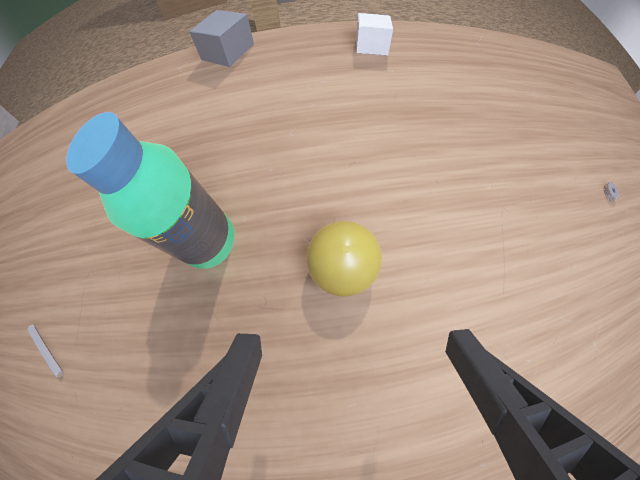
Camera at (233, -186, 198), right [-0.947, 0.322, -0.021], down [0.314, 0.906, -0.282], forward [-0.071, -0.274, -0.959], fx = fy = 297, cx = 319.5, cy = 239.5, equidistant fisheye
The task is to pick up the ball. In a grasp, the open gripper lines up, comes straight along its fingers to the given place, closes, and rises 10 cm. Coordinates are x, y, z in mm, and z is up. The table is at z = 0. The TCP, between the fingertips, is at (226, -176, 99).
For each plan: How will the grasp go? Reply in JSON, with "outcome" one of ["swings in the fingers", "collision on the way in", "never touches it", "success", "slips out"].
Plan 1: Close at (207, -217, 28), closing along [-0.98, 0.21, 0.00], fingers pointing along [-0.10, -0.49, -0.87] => {"outcome": "success"}
